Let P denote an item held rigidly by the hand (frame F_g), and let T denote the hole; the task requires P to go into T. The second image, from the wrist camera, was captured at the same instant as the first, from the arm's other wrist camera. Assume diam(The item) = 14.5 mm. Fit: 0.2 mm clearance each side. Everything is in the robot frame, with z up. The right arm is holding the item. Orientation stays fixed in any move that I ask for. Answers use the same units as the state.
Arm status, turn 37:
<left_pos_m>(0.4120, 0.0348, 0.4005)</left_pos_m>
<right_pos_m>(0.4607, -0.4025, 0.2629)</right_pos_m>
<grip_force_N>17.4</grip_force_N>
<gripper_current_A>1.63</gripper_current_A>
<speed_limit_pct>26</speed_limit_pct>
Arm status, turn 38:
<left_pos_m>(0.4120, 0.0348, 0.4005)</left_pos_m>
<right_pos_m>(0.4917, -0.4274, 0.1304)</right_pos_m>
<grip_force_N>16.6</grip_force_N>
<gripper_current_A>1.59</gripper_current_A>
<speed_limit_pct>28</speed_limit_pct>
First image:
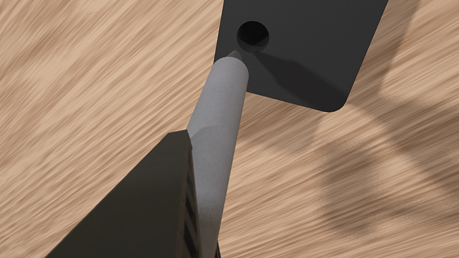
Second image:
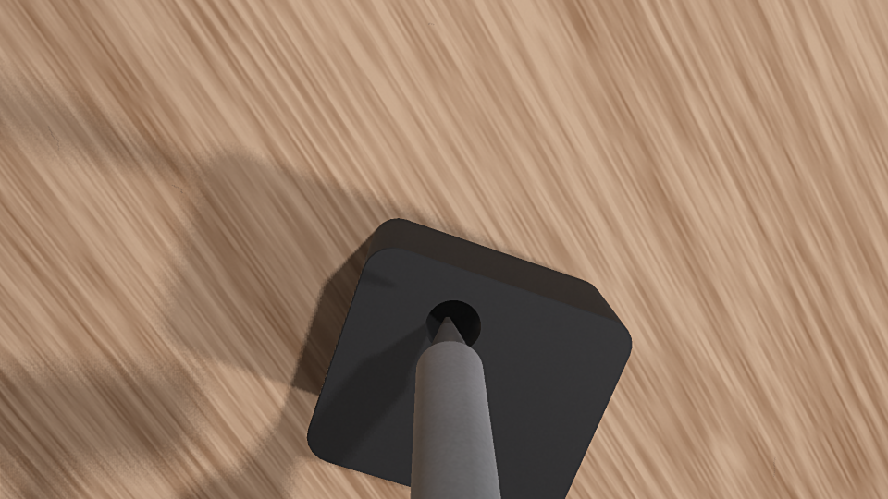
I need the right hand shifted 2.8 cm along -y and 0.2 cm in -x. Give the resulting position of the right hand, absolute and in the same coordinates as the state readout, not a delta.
(0.4897, -0.4554, 0.1304)
